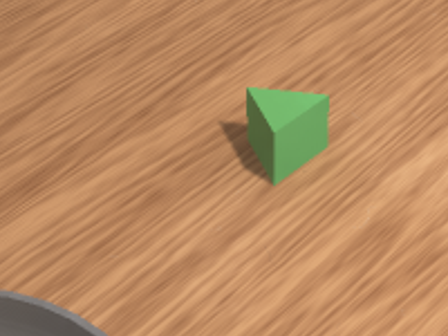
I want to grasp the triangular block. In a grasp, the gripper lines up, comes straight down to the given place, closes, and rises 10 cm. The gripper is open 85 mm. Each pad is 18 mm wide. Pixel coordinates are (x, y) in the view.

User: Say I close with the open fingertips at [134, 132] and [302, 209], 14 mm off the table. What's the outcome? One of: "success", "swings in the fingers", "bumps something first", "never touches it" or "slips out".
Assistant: never touches it
